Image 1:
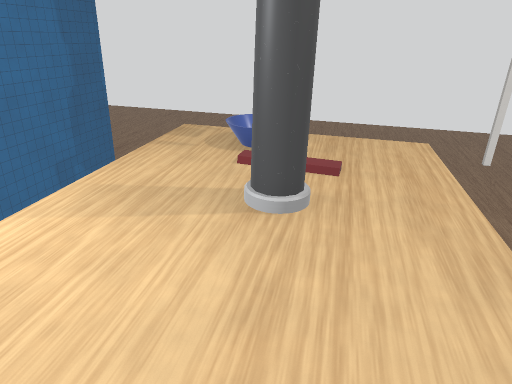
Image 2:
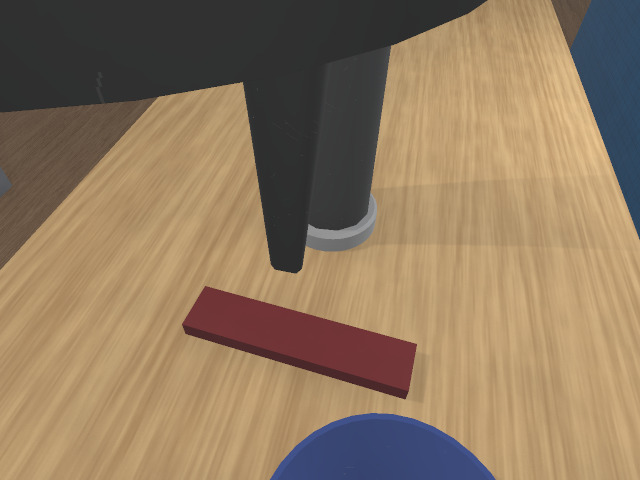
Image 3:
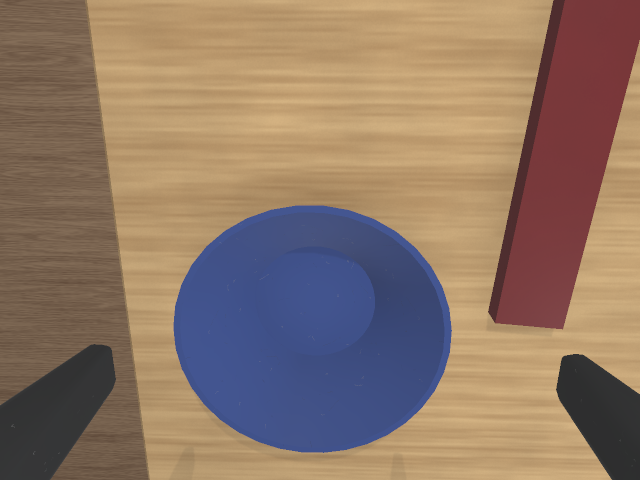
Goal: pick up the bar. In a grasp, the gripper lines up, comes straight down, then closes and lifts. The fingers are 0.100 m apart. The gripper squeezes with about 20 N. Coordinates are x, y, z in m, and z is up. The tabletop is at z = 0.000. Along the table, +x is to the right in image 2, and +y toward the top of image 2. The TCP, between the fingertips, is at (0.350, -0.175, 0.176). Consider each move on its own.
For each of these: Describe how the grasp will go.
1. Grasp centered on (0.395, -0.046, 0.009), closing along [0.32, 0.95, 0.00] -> It's held firmly, and lifts cleanly.
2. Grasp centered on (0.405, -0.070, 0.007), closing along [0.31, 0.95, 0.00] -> It's held firmly, and lifts cleanly.
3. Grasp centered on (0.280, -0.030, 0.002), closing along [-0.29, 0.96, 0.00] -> It slips out as the fingers close.
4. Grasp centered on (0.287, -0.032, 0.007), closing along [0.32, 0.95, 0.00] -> It's held firmly, and lifts cleanly.
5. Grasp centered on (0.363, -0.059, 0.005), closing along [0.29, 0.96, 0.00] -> It's held firmly, and lifts cleanly.
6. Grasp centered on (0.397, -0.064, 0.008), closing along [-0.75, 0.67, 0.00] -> A finger hits the bar on the way in.
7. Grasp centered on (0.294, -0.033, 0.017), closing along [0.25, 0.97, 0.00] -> The fingers miss it, and close on air.
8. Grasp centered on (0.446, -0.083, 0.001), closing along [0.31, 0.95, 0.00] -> A finger hits the bowl on the way in.
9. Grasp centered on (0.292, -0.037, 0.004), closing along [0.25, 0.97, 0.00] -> It's held firmly, and lifts cleanly.
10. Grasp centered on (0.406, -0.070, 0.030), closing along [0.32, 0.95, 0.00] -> The fingers miss it, and close on air.
